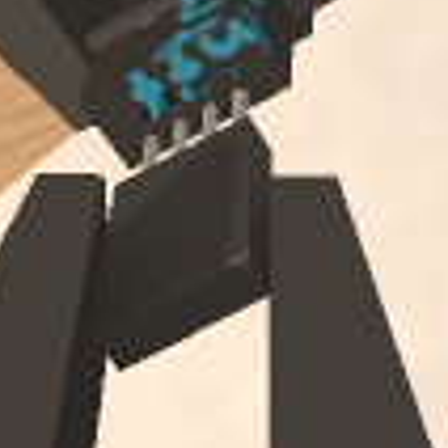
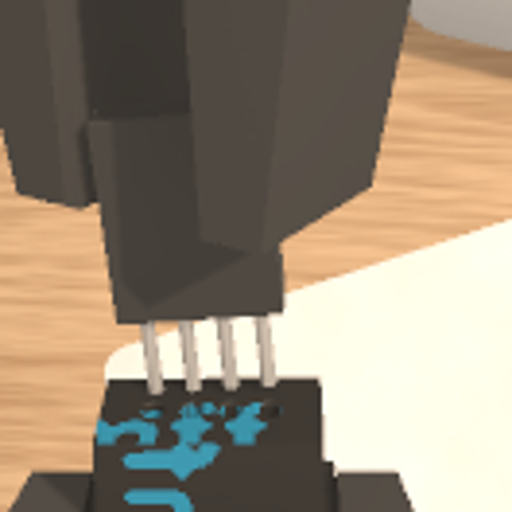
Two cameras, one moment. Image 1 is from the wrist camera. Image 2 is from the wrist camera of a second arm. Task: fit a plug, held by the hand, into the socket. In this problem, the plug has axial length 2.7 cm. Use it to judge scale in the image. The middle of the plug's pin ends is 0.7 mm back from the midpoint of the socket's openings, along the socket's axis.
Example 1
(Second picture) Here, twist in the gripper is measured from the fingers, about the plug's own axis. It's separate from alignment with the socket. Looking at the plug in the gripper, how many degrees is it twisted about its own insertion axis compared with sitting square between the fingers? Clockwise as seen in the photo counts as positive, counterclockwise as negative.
-30°
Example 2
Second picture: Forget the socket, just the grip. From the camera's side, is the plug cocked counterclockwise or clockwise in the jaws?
counterclockwise
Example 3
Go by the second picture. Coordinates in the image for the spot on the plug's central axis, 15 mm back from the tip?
(193, 238)
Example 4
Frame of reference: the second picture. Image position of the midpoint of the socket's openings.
(211, 409)
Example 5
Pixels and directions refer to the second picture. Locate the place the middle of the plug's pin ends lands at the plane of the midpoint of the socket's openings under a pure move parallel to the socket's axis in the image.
(212, 393)
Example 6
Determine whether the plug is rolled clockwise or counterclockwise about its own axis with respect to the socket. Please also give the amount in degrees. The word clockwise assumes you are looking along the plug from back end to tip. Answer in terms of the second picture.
3° clockwise
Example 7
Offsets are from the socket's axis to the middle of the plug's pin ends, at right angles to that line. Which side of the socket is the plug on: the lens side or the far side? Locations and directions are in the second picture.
the far side
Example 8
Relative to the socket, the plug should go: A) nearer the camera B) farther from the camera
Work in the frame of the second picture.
A
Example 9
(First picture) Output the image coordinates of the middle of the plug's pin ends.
(196, 117)
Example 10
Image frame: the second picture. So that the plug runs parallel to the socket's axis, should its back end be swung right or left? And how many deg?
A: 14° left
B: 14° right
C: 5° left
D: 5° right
D
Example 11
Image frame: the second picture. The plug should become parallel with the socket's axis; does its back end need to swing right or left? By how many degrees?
5° right
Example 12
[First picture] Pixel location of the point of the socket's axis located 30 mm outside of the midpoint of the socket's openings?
(137, 326)
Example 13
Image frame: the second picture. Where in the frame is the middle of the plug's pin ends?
(212, 386)
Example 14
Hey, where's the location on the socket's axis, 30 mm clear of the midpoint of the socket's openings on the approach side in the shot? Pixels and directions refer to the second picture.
(205, 95)
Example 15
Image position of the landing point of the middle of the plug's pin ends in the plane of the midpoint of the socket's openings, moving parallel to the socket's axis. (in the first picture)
(196, 112)
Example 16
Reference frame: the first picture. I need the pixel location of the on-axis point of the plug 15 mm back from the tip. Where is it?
(190, 213)
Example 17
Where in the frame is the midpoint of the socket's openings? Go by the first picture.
(183, 95)
